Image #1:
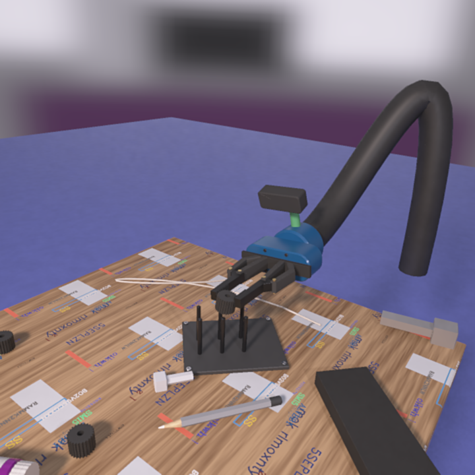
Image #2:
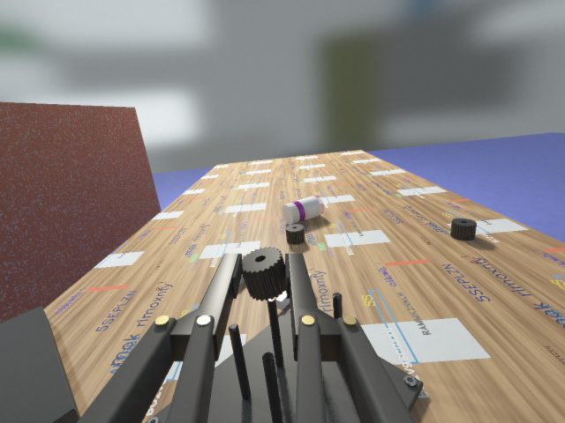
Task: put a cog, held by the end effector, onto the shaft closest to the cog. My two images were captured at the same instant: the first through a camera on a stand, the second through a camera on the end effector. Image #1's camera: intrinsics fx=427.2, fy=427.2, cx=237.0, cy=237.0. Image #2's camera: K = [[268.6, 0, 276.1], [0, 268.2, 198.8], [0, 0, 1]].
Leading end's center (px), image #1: (224, 308)
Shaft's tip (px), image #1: (223, 317)
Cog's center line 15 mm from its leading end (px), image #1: (226, 298)
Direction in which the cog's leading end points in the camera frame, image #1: [-0.18, 0.88, 0.45]
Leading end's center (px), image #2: (269, 286)
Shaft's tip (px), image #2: (271, 299)
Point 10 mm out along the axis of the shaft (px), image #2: (269, 285)
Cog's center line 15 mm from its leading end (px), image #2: (262, 264)
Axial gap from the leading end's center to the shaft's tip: 1.14 cm
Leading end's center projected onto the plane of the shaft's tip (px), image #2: (271, 302)
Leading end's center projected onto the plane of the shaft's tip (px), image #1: (224, 316)
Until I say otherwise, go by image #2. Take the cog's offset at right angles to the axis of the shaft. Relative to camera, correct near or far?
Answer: Far
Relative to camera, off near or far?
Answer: Near
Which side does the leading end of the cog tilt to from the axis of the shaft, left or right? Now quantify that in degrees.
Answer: Right, 9°
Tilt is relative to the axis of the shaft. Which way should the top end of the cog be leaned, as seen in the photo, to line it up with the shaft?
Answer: Right
